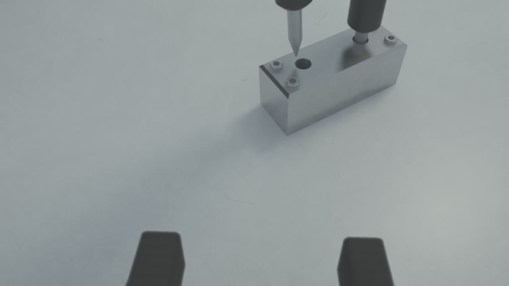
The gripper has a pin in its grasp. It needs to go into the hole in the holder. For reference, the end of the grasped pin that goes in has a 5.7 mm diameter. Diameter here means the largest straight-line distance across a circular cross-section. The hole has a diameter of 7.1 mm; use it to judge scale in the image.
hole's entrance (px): (303, 63)
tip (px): (296, 55)
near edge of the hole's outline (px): (302, 69)
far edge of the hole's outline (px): (303, 58)
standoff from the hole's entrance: 3.7 mm
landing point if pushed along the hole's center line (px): (295, 62)
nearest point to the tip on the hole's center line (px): (303, 57)

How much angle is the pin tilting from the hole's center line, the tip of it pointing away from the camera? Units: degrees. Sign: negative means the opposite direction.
-4

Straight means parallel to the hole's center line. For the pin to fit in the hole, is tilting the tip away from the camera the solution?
Yes

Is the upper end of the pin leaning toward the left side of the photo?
Yes

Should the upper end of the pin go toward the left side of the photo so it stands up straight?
No
